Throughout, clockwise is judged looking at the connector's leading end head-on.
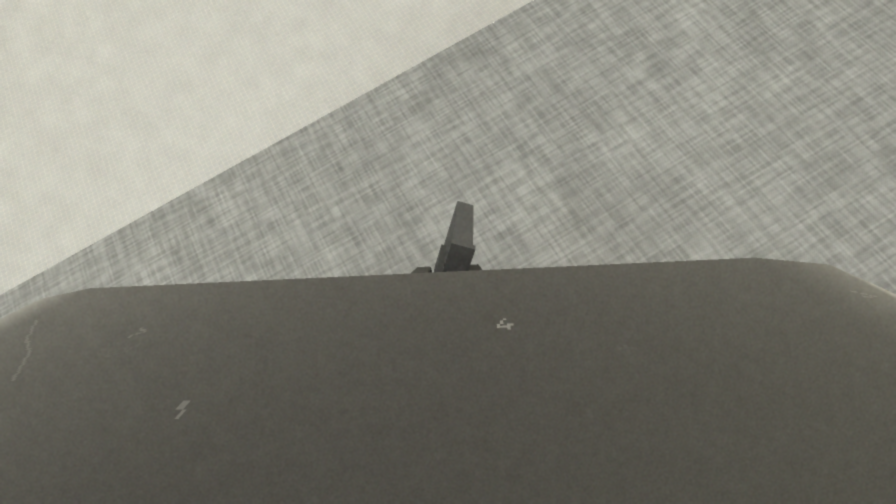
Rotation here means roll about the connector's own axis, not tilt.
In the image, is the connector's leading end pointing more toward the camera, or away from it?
Away

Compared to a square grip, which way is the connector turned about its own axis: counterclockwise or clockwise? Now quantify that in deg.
Counterclockwise, 21 degrees
